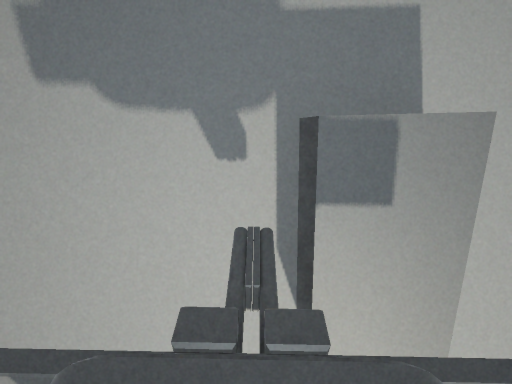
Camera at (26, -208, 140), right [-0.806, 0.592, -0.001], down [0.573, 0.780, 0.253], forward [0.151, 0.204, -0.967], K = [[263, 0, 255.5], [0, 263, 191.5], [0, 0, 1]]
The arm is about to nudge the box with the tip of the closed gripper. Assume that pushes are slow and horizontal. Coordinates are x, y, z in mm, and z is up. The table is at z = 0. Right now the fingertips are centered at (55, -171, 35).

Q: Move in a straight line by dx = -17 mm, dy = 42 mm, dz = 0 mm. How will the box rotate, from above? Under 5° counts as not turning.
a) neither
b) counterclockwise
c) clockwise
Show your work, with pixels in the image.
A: The push goes from (253, 238) to (338, 287).
In the image, it goes mostly right.
The center of mass is at (369, 236). Projected to the push's height, it's at (382, 250).
The push's line passes below the center of mass.
Pushing right, below the center of mass, turns it counterclockwise.
Answer: b
